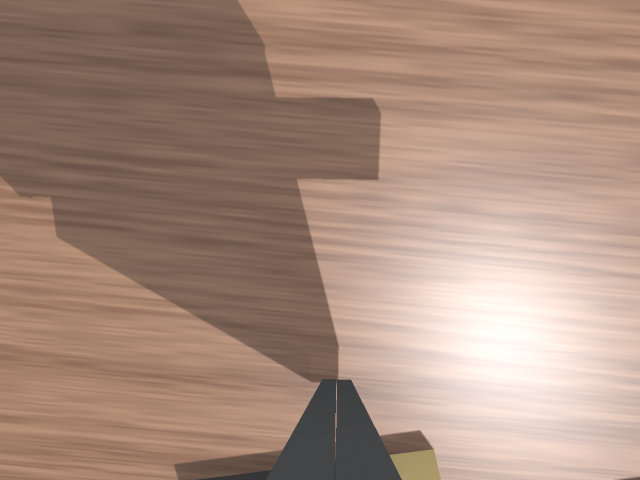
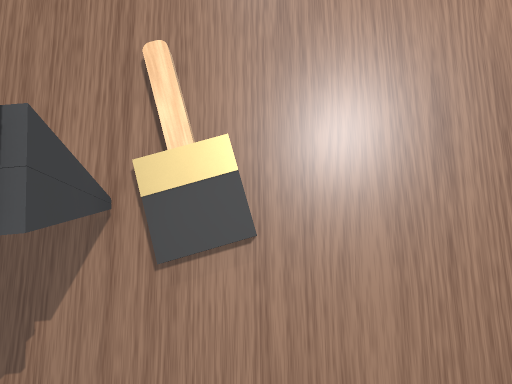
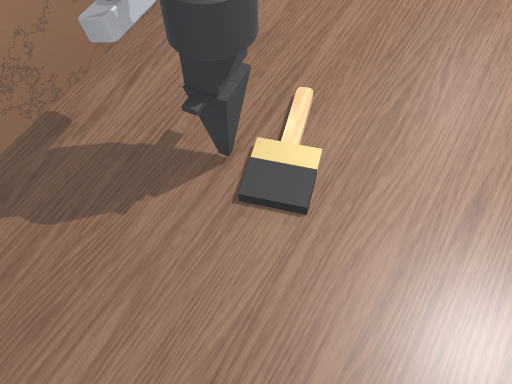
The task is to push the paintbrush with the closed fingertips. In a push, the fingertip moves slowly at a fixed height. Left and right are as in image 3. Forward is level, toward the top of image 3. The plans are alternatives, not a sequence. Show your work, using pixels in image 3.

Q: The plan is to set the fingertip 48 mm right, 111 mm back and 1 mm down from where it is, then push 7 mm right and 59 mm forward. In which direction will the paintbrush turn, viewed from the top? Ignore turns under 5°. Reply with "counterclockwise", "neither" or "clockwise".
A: Center of mass: (286, 156)
Path: (276, 250) to (282, 196)
Looking along the push, its line passes 1 mm right of the center of mass.
That leaves almost no lever to turn it.
Answer: neither

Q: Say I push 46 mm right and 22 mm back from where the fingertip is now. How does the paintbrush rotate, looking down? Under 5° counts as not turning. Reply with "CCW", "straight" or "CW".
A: Center of mass: (286, 156)
Path: (225, 153) to (272, 169)
Looking along the push, its line passes 22 mm right of the center of mass.
Pushing on the right turns it counterclockwise.
Answer: CCW
